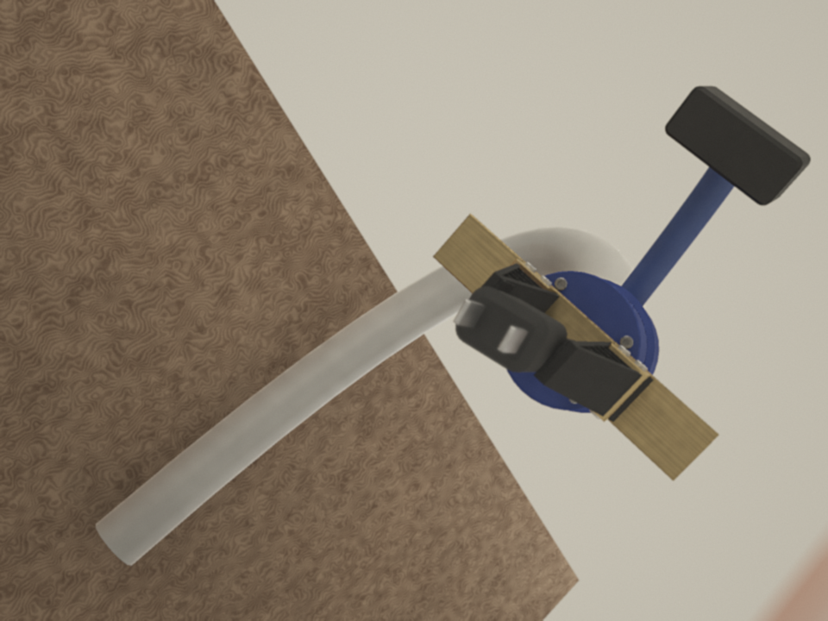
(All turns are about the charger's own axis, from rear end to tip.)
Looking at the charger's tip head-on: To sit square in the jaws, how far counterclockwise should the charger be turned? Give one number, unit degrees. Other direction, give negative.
-12
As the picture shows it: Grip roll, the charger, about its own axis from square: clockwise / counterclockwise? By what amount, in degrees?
12° counterclockwise
